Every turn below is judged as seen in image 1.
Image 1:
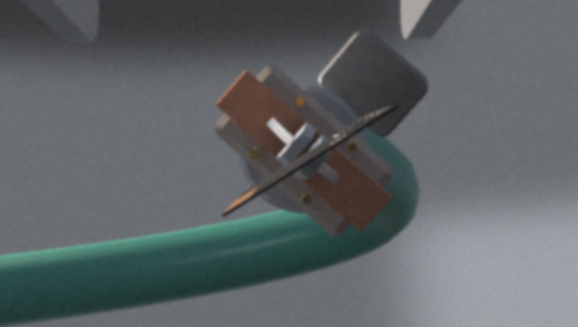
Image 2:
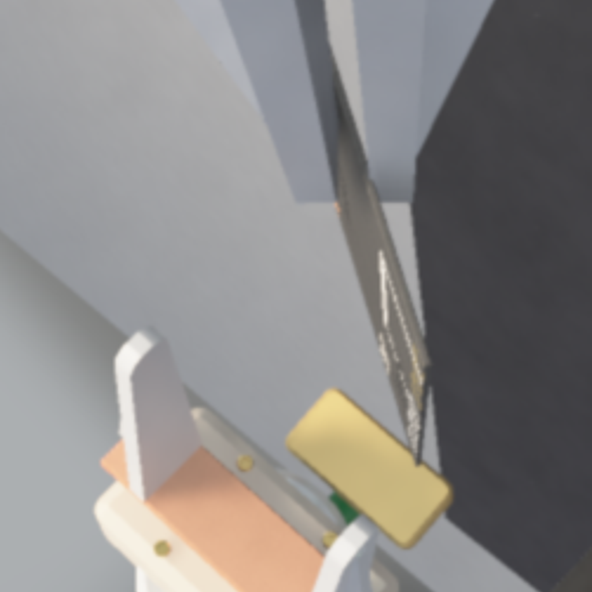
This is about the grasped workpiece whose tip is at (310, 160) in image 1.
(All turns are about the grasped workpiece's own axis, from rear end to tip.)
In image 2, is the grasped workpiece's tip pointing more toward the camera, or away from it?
Away
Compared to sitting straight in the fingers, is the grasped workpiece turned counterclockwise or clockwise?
Clockwise
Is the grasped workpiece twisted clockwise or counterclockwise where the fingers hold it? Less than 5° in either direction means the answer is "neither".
Clockwise
